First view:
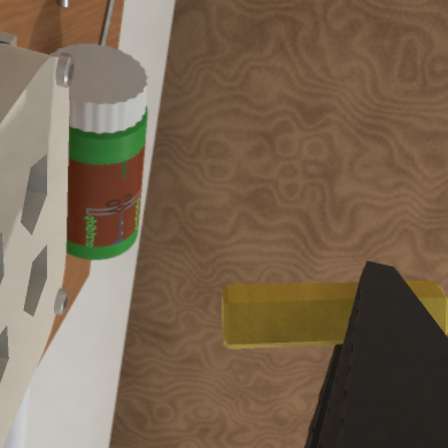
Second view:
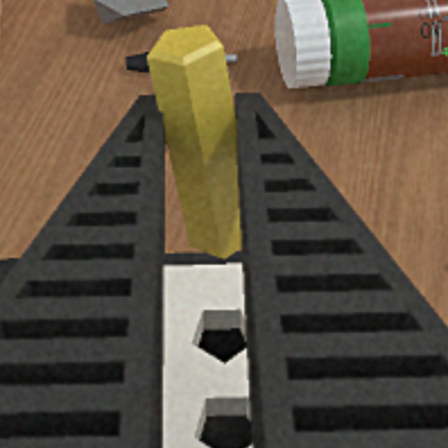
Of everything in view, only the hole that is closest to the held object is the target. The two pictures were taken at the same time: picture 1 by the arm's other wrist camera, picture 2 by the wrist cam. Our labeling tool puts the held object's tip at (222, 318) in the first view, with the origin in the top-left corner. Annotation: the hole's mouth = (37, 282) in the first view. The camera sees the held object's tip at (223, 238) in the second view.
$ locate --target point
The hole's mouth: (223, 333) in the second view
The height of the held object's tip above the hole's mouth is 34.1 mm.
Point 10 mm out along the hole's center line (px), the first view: (93, 293)
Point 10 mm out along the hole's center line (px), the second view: (223, 307)
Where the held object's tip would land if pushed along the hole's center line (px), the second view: (223, 333)
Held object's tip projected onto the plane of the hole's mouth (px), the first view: (36, 282)

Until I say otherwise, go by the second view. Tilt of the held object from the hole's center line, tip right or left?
Right

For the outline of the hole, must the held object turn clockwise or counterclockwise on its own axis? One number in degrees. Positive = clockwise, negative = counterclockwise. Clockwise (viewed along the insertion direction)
-1

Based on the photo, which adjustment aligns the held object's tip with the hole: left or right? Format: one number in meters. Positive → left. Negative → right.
0.0000

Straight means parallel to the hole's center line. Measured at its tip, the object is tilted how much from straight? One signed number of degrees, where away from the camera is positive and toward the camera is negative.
-10°

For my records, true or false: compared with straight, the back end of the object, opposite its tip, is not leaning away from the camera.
False
